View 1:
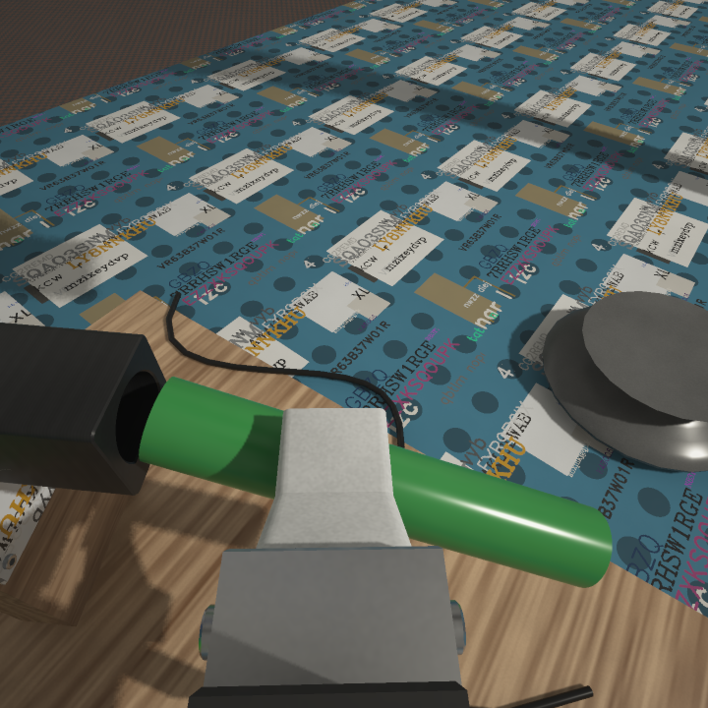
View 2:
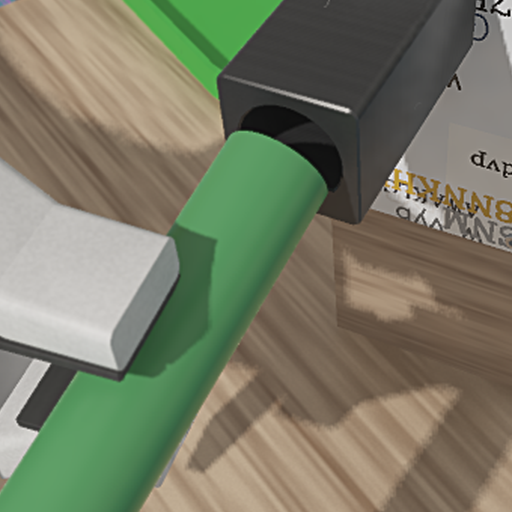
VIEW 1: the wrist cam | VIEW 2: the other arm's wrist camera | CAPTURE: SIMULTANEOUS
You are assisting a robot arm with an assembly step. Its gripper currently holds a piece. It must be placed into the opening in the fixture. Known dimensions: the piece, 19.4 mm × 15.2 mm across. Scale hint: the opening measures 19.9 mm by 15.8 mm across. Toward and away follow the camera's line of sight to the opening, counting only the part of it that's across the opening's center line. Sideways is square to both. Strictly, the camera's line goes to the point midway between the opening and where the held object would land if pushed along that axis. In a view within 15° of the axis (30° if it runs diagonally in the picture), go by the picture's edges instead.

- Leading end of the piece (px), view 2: [277, 167]
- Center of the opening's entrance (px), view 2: [289, 153]
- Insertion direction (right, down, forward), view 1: [-1.00, -0.09, 0.04]

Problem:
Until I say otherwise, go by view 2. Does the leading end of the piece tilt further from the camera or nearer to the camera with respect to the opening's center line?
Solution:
Nearer

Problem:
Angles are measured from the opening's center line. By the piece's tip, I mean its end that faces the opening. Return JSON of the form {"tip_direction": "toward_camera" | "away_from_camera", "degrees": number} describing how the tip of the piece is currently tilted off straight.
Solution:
{"tip_direction": "toward_camera", "degrees": 16}

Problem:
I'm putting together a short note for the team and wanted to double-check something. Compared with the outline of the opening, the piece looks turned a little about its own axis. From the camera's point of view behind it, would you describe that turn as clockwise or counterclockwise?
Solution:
Counterclockwise

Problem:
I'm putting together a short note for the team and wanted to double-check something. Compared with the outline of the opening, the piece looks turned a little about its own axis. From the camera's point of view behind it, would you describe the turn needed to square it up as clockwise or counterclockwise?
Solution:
Clockwise
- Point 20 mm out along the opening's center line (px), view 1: [230, 424]
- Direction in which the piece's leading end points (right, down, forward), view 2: [0.47, -0.82, 0.33]
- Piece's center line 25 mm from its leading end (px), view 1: [268, 451]
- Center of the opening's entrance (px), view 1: [140, 416]
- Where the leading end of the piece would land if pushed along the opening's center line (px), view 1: [140, 416]
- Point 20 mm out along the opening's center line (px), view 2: [233, 230]
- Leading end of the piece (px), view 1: [158, 418]
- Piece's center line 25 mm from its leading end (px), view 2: [203, 288]

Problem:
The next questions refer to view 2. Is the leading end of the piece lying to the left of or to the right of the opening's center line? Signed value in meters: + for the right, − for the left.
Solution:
0.000
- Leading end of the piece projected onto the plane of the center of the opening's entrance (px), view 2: [288, 152]

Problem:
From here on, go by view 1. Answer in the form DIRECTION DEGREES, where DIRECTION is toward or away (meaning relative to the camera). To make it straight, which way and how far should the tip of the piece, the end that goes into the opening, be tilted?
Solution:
away 12

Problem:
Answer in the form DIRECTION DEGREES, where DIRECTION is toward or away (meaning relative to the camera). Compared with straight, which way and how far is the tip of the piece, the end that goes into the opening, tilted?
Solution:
toward 12

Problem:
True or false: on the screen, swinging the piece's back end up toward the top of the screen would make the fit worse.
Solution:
False

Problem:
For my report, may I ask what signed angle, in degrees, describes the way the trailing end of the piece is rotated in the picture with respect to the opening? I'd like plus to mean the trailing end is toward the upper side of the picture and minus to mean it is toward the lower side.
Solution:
-12°
